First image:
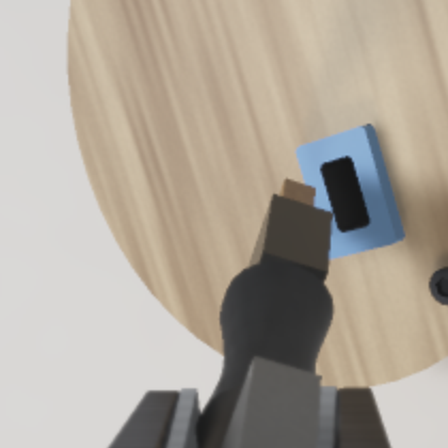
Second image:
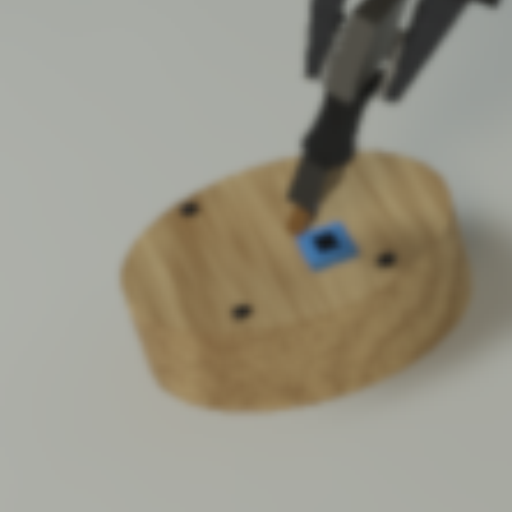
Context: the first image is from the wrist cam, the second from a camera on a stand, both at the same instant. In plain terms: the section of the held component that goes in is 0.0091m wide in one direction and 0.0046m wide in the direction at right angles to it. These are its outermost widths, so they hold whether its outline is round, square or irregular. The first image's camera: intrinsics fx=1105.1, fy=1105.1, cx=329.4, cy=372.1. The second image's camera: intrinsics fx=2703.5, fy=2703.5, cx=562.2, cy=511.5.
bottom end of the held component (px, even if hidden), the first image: (291, 209)

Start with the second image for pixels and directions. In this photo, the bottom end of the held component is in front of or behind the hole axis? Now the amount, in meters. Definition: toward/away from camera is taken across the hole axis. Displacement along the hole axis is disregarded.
in front, 0.0002 m

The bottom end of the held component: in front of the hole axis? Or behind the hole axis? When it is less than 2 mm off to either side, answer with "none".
none
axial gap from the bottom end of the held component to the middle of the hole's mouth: 0.0067 m

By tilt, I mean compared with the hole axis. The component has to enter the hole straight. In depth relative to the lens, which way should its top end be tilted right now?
Away from the lens

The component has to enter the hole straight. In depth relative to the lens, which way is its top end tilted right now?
Toward the lens

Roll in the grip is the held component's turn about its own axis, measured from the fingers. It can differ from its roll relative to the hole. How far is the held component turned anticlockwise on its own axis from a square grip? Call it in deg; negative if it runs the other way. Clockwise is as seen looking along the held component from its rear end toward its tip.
-21
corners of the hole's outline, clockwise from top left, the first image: (318, 164), (351, 154), (371, 225), (339, 234)

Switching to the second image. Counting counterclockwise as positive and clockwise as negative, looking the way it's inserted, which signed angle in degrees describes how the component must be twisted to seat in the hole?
43°
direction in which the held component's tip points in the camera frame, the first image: [0.03, -0.57, 0.82]
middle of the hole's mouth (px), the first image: (345, 194)
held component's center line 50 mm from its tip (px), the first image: (260, 428)
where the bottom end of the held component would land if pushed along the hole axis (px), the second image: (307, 248)
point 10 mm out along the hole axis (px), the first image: (305, 208)

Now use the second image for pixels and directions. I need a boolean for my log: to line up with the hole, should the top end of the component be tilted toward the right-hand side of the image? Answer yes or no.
no

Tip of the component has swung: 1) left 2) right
1
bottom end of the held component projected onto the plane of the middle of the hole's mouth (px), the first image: (317, 200)
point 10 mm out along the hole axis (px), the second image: (315, 208)
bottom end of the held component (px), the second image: (300, 225)
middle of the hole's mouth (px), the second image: (325, 242)
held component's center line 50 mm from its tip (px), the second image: (352, 81)

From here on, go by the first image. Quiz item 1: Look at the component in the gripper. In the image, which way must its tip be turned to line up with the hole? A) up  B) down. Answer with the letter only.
B

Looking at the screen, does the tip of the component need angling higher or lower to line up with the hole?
Lower

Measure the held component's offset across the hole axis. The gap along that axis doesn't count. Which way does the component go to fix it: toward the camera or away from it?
Toward the camera, 4.9 mm.
